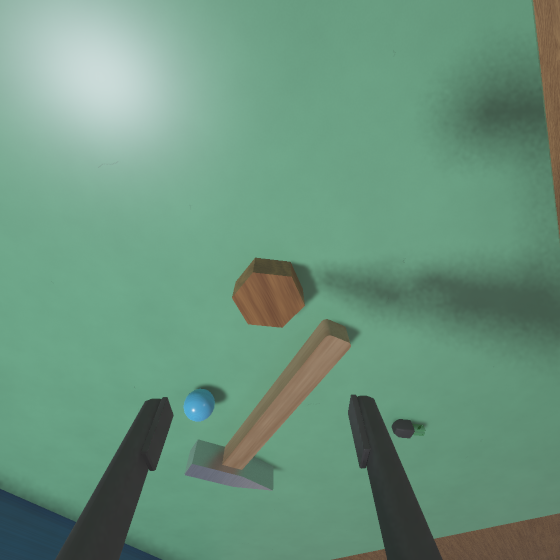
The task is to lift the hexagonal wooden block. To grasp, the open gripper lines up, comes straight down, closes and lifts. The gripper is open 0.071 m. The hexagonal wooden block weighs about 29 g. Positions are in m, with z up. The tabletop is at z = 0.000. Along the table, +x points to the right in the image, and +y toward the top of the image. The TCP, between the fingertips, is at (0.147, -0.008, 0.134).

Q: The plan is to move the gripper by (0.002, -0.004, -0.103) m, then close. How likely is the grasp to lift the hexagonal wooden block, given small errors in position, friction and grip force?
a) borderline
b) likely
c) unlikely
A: c

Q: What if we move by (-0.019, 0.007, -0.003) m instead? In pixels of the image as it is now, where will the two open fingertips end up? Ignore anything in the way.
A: (122, 388) and (301, 385)

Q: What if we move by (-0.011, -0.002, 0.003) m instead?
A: (142, 415) and (322, 413)
